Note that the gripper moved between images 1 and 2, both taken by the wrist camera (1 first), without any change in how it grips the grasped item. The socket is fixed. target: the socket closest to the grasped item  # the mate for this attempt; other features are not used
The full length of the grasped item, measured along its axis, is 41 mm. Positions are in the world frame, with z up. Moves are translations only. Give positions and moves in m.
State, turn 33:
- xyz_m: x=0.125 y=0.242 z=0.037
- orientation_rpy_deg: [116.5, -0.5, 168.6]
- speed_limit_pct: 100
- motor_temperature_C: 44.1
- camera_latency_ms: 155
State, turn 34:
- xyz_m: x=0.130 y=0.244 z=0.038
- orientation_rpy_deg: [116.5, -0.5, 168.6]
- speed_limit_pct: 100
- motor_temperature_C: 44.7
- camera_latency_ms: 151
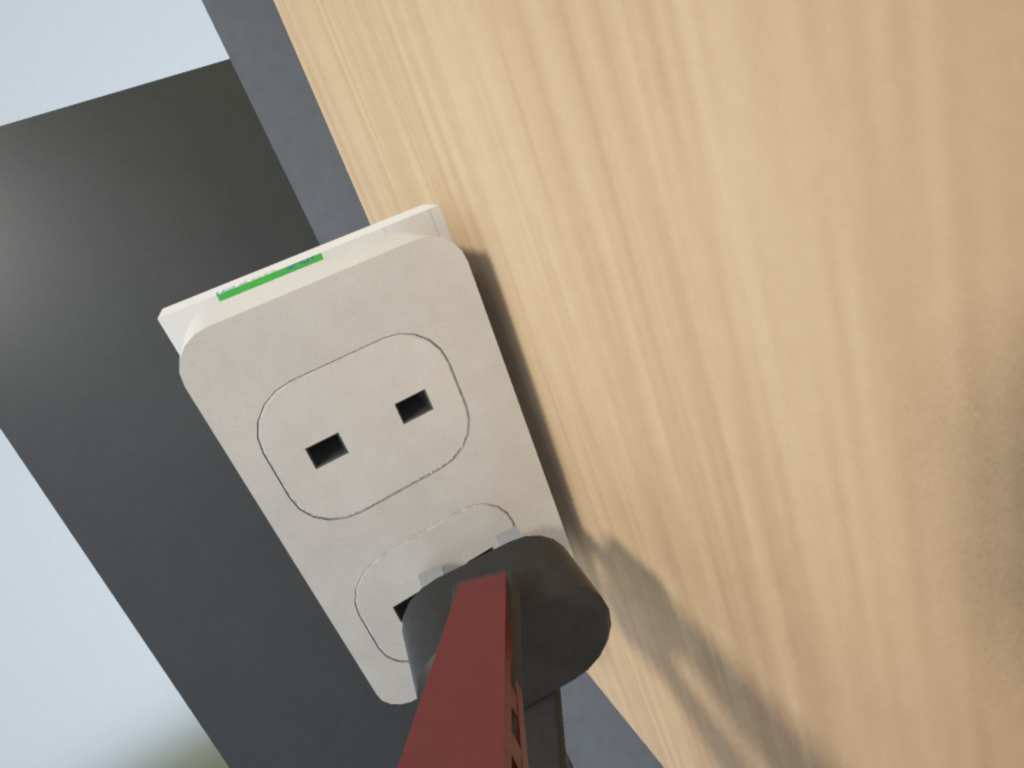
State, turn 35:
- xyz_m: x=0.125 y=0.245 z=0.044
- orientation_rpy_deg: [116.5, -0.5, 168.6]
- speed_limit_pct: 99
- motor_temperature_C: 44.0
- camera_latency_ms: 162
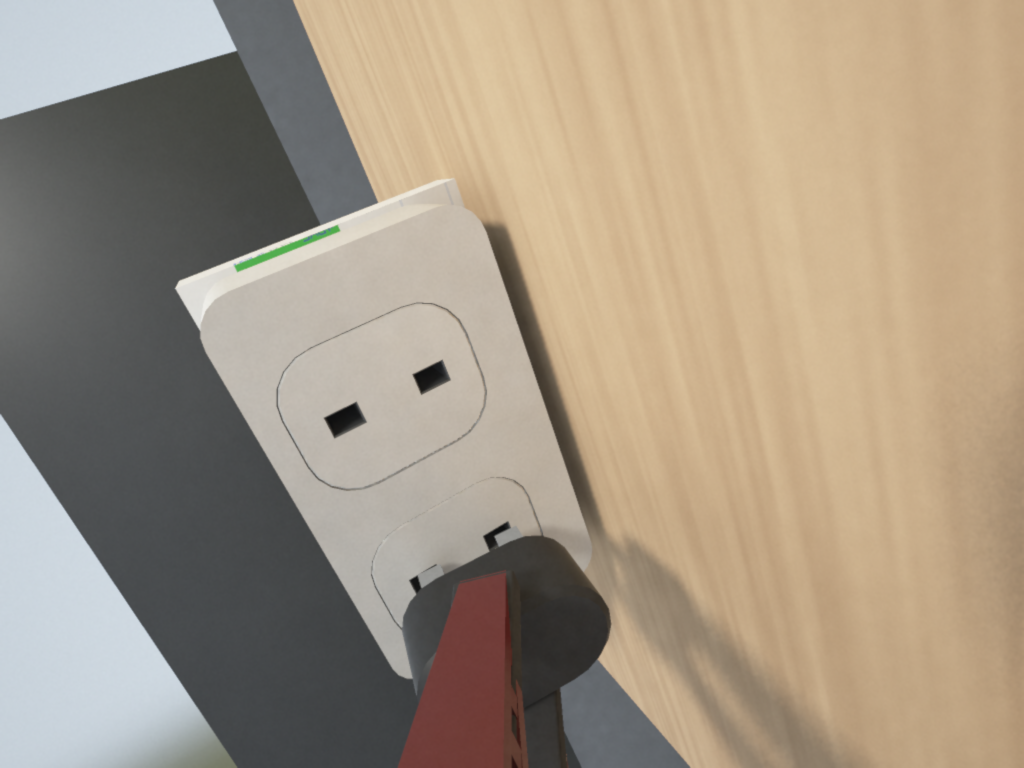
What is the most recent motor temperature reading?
44.0 C
